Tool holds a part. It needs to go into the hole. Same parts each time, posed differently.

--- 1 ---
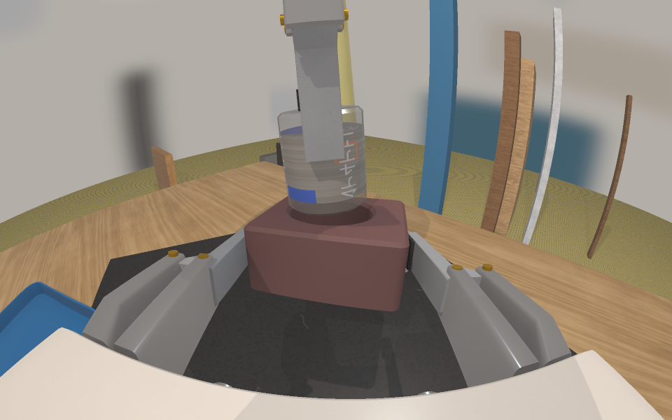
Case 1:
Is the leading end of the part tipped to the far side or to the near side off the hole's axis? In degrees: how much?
Far side, 8°
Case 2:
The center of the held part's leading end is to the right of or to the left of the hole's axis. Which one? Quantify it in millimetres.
Left, 2 mm
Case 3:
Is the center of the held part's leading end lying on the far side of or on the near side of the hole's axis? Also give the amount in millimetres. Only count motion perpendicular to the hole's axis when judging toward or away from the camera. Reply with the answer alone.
Far side, 6 mm
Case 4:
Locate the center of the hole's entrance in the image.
(331, 209)

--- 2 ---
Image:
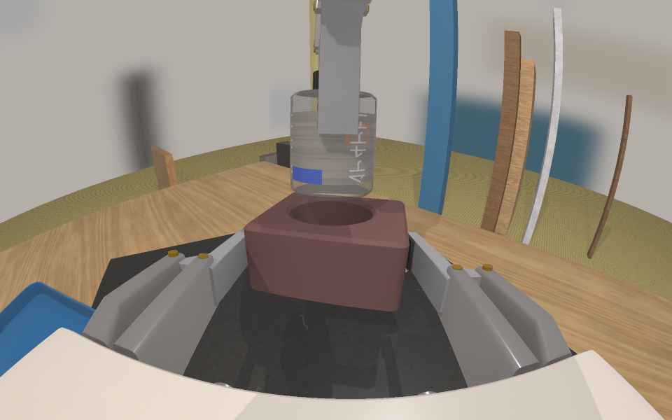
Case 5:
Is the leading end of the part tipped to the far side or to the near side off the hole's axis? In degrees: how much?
0°
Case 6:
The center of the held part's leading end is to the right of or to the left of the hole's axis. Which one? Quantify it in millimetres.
0 mm
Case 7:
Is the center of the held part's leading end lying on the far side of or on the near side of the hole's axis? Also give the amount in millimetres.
0 mm
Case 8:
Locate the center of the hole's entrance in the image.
(331, 209)

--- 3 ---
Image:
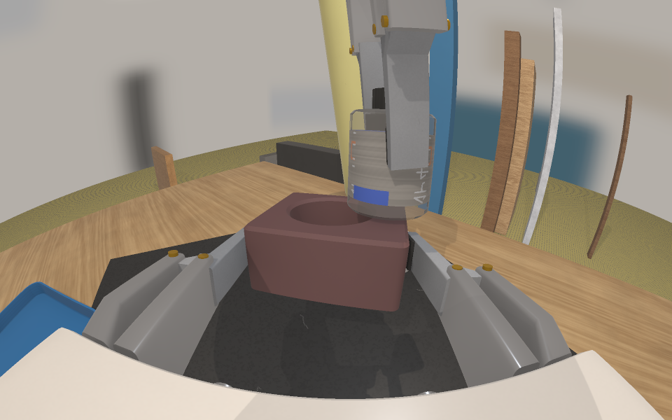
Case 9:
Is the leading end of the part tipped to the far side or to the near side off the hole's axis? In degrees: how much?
0°
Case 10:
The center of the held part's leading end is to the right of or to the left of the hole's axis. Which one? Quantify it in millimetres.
Right, 33 mm
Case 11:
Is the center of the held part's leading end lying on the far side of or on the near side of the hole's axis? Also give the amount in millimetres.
0 mm
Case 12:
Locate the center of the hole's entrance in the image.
(331, 209)

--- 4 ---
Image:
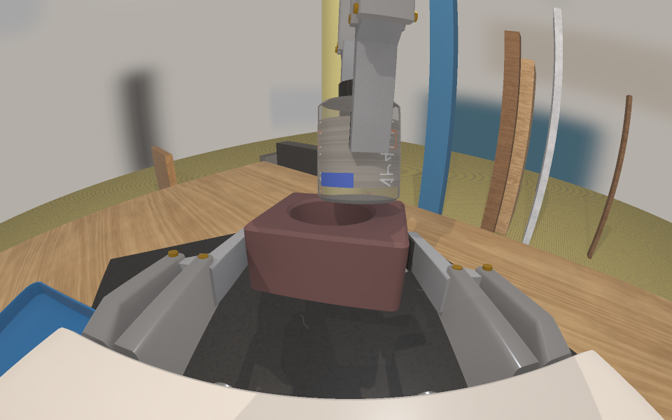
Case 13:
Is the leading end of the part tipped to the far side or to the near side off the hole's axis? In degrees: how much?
Near side, 8°
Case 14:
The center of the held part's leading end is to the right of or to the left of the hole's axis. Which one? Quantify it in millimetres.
Right, 16 mm
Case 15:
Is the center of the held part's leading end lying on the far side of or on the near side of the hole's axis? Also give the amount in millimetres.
Near side, 1 mm
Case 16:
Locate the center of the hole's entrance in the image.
(331, 209)

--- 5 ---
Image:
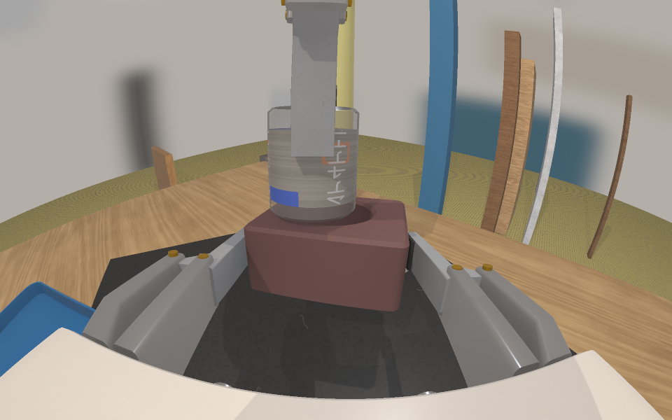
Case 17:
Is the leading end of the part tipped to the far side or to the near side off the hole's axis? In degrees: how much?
Far side, 1°
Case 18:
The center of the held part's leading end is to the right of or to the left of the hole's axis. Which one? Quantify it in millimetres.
Left, 11 mm
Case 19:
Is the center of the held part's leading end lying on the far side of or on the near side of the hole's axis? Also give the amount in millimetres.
Near side, 8 mm
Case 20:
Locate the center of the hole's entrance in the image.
(331, 209)

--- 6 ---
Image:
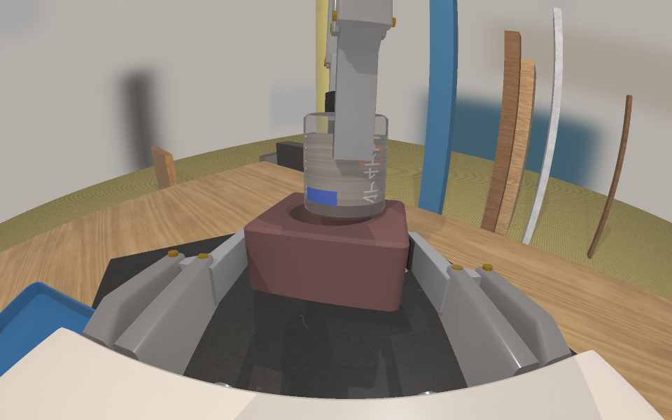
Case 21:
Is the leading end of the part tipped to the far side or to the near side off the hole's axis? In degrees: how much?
Near side, 1°
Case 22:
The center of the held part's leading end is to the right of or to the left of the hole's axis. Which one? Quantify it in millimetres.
Right, 8 mm
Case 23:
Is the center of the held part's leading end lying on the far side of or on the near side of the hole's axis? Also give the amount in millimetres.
Far side, 1 mm
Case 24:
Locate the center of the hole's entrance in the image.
(331, 209)
